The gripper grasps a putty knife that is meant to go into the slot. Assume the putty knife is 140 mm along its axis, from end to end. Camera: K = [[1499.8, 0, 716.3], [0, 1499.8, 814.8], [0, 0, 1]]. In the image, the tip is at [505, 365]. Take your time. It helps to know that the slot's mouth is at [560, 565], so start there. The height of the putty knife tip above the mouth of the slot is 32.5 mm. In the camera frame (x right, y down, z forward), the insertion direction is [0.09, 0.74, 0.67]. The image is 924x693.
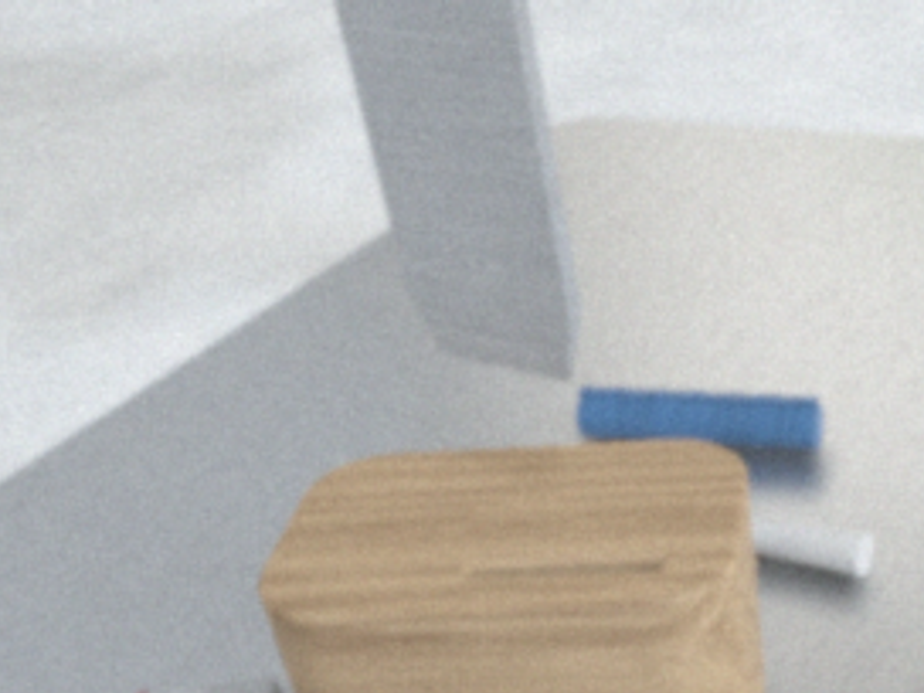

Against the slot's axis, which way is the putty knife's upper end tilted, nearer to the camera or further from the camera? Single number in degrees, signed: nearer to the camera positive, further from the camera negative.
-1
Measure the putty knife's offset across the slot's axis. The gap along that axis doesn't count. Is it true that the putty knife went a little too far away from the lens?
No
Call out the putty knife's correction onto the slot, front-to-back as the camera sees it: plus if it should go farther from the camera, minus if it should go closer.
+8.3 mm
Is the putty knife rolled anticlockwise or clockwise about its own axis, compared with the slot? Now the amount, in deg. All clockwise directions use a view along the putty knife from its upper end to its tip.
31° clockwise
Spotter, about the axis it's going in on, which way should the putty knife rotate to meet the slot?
Counterclockwise
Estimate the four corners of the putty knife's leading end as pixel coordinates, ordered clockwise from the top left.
[441, 353], [448, 349], [572, 377], [566, 381]
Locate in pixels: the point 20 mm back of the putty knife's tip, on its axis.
[466, 187]
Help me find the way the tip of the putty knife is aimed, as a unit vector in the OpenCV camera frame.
[0.11, 0.75, 0.66]
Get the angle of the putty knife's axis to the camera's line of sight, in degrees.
67
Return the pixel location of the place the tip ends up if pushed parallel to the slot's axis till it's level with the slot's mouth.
[552, 602]
